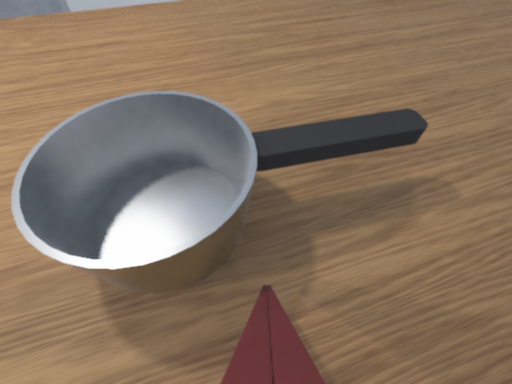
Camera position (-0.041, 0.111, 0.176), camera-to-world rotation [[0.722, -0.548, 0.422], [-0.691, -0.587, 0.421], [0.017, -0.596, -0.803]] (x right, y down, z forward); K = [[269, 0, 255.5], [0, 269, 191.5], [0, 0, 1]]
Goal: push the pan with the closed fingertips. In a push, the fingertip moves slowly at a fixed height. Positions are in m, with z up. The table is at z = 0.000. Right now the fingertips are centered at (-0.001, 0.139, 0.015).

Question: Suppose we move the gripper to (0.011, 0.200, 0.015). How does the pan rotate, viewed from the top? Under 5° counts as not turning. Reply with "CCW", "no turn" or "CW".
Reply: CCW
